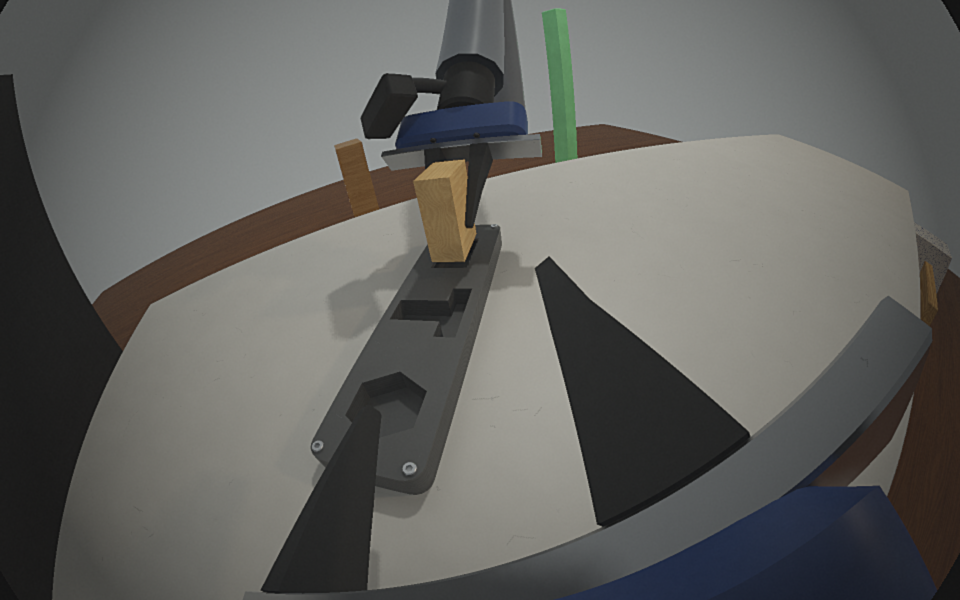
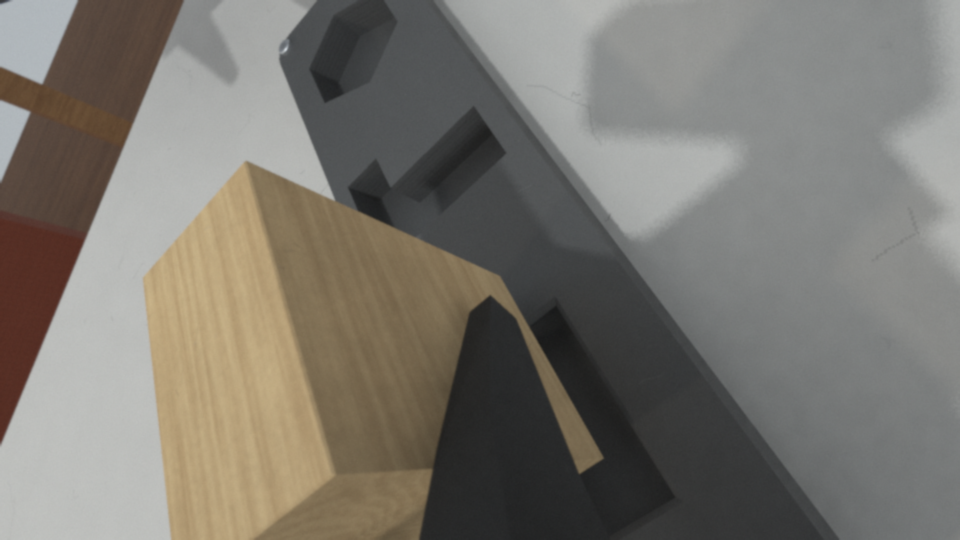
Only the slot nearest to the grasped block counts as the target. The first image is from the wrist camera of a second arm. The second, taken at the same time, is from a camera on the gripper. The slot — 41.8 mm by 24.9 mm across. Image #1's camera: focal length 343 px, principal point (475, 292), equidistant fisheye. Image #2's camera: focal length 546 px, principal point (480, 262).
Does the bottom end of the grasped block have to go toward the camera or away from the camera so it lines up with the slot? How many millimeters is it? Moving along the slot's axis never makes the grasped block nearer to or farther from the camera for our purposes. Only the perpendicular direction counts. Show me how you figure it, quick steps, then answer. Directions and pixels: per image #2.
Image #2: leading end at (501, 391), slot at (556, 425)
Image #1: leading end at (455, 247), slot at (456, 252)
Let g be the gap along the axis, d the offset away from image #2's camera, and s the offset downward in image #2
s ≈ -5.5 mm
In image #2 it looks 10.6 mm out along the axis: 0.44 g + 0.9 d + 0.05 s = 10.6
In image #1 it looks 3.6 mm out along the axis: 0.88 g - 0.38 d + 0.27 s = 3.6
Solving: g = 9.1 mm, d = 7.6 mm
Final answer: Toward, 7.6 mm

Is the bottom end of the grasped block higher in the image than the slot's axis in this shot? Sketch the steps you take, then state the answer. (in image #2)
Leading end at (501, 391), slot at (556, 425)
Gap along the axis ≈ 9.1 mm
Pushed straight in, it lands at (524, 394)
Its miss has a component of 28.1 px up in the image
Scale that way ≈ 5.15 px/mm
Offset = 28.1 / 5.15 = 5.5 mm
Final answer: Yes

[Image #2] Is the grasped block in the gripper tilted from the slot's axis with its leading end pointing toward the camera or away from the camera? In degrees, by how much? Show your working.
Leading end at (501, 391)
50 mm back along its center line: (283, 361)
If it were straight, that would be at (283, 365)
The difference has a component of 0.6 px away from the camera
At about 5.24 px/mm, that's 0.6 / 5.24 = 0.1 mm
Its tail end leans asin(0.1 / 50) = 0° that way
Final answer: 0 degrees
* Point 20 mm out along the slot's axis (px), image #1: (451, 228)
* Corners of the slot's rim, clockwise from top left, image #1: (447, 240), (477, 239), (466, 266), (432, 267)
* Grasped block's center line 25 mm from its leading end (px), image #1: (449, 215)
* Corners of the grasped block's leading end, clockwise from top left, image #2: (422, 341), (500, 276), (604, 458), (501, 524)
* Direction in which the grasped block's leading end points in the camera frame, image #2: [0.55, 0.26, 0.79]
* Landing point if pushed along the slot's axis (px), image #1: (457, 258)
